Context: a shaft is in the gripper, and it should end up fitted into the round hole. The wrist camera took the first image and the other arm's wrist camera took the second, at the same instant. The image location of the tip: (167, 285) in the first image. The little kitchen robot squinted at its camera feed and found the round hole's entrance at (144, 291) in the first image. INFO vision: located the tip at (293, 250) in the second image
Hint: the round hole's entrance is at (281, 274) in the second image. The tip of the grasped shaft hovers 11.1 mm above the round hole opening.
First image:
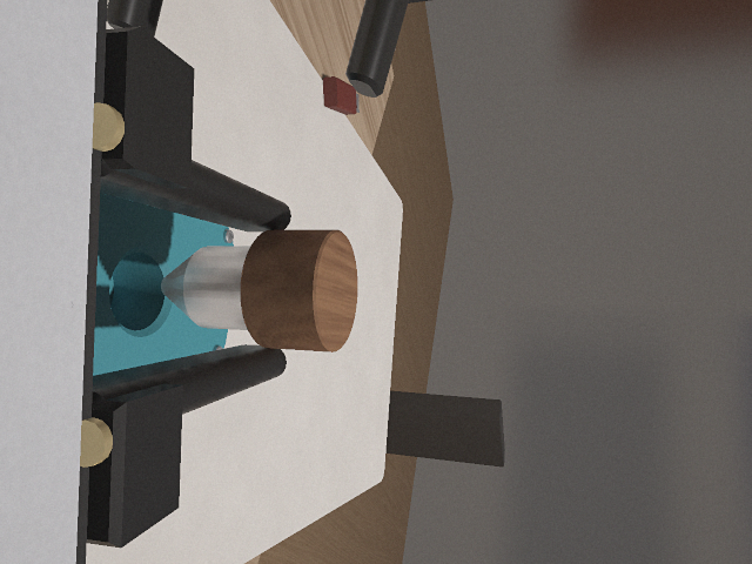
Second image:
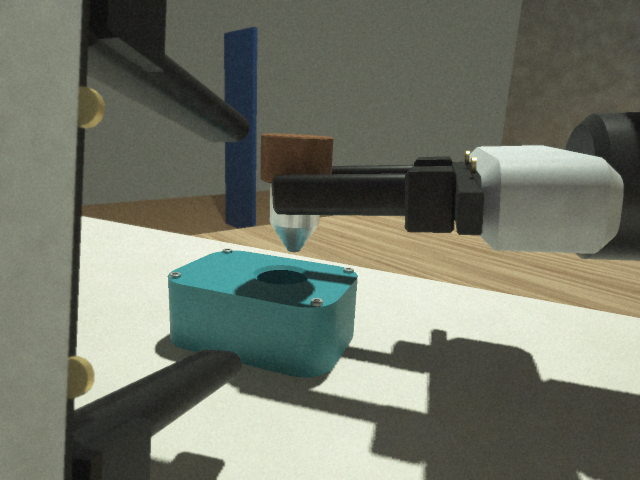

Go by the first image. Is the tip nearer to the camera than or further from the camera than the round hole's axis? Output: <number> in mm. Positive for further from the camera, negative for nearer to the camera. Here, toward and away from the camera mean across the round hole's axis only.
-5.2

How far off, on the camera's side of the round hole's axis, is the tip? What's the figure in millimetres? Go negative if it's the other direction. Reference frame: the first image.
+5.2

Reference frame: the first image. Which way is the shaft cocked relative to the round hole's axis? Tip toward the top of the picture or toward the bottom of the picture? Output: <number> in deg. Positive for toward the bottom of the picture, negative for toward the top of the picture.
0
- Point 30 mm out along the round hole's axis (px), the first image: (248, 295)
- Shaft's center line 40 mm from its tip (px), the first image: (321, 290)
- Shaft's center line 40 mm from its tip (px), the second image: (297, 146)
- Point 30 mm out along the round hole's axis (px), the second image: (283, 201)
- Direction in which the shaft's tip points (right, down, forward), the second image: [-0.05, 0.96, 0.26]
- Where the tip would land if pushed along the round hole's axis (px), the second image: (292, 277)
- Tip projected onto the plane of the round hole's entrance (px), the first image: (129, 284)

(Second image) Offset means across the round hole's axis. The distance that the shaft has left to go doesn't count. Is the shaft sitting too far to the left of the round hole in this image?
No
